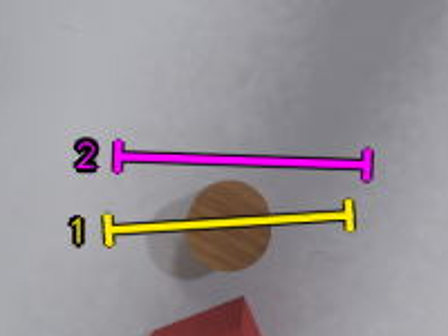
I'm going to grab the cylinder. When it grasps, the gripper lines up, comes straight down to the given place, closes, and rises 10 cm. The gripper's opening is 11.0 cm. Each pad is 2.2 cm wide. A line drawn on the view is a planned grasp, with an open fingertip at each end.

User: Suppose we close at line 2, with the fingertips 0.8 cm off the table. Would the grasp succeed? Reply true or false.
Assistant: false
